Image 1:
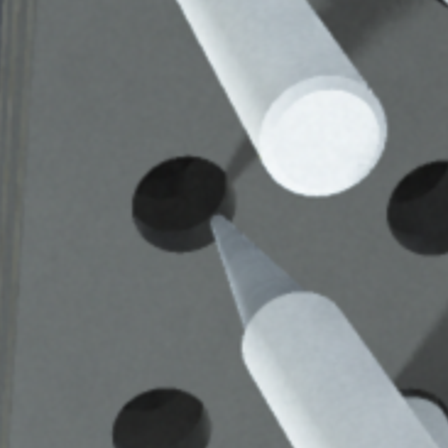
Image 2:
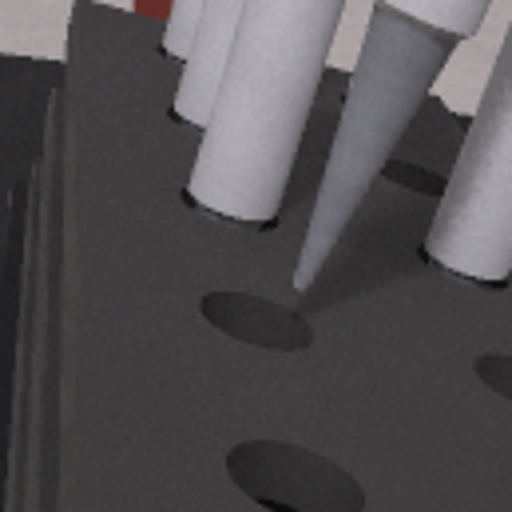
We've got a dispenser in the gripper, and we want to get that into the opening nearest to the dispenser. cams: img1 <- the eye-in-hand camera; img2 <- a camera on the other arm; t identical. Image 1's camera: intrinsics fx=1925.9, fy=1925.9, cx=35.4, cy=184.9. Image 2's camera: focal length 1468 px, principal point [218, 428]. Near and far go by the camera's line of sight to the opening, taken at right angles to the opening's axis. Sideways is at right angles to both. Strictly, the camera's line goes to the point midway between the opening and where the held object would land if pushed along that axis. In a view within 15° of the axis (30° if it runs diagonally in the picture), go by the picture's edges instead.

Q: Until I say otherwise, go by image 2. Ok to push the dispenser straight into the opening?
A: No. Swing the dispenser's back end 4 degrees to the left, pivoting on its tip. Move the dispenser 3.2 mm to the left. Then guide it straight in.
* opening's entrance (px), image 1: [184, 204]
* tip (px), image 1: [217, 221]
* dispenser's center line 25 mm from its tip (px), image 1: [277, 313]
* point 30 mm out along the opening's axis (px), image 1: [229, 314]
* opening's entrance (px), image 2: [257, 320]
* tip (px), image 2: [300, 286]
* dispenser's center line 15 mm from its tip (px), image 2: [355, 161]
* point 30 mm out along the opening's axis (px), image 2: [345, 57]
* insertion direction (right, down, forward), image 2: [-0.28, 0.84, 0.46]
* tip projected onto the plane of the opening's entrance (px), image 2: [286, 326]
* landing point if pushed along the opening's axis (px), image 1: [210, 205]
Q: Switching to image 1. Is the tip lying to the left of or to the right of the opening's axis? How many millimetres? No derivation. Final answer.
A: 3.0 mm right
